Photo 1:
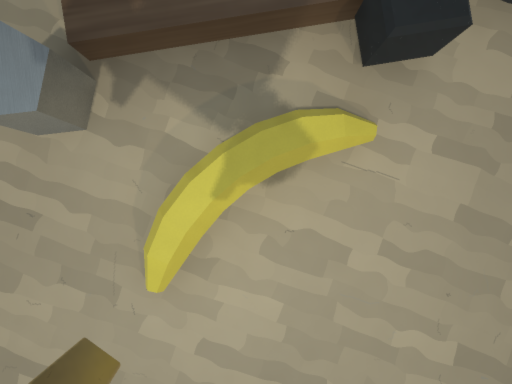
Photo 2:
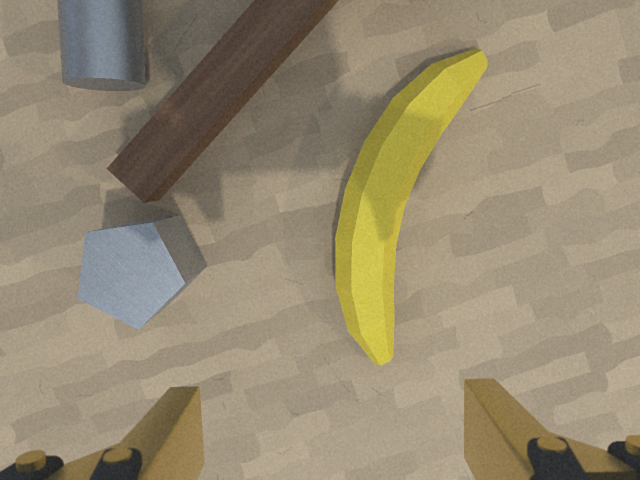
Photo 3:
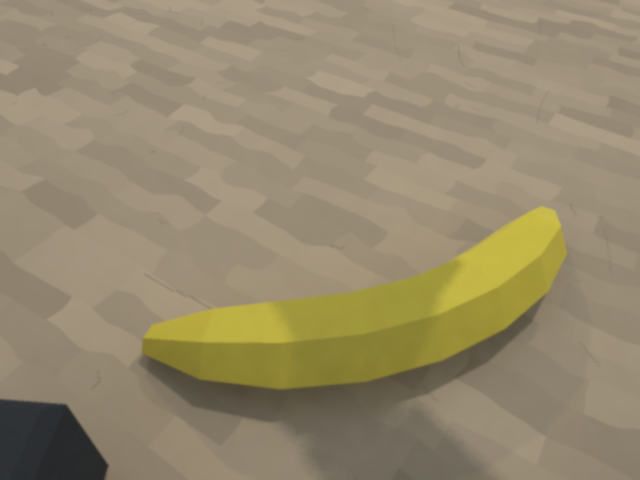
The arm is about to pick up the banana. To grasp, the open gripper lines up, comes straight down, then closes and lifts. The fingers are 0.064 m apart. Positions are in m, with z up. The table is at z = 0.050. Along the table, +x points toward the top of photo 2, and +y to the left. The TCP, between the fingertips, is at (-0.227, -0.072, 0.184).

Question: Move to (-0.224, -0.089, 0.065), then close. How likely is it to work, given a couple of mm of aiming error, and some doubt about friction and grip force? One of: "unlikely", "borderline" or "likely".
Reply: borderline

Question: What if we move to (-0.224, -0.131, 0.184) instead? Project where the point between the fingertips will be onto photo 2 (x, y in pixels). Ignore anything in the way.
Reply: (575, 411)

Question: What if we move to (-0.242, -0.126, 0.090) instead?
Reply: (457, 354)
